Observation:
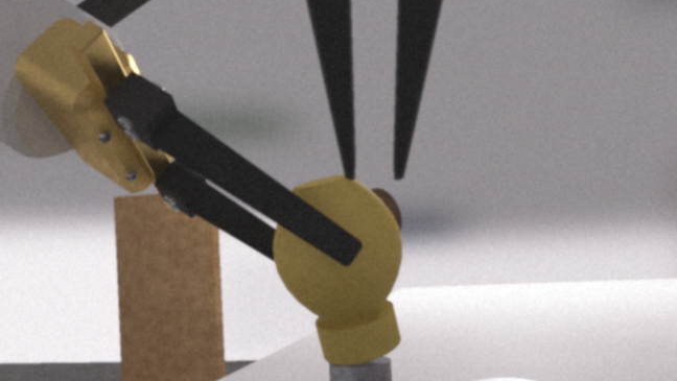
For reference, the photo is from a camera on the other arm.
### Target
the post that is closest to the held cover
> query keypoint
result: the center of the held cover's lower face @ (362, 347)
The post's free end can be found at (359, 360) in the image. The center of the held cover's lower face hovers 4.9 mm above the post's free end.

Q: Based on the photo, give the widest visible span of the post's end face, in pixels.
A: 62 px
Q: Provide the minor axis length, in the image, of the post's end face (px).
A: 12 px
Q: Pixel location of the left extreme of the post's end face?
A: (328, 362)
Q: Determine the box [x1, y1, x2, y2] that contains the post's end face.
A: [328, 355, 390, 367]
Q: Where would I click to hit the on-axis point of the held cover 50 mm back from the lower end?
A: (332, 226)
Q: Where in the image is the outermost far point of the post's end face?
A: (359, 355)
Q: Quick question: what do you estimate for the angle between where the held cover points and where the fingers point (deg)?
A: 47°
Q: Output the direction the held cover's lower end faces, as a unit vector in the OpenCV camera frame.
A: [0.22, 0.95, 0.21]
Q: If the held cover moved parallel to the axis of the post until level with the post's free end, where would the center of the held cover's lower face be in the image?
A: (363, 359)
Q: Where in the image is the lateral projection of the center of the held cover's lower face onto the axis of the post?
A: (359, 348)
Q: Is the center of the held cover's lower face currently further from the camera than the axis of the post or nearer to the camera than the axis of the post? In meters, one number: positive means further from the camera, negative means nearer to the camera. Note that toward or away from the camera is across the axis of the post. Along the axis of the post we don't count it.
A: 0.0028
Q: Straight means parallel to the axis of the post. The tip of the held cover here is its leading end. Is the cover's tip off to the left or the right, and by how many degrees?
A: The right, 10°
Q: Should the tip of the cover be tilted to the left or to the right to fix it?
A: The tip should be tilted to the left.
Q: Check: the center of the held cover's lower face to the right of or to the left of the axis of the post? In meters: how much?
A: right, 0.0013 m
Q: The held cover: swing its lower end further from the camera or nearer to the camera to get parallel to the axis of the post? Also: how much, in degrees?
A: nearer, 13°
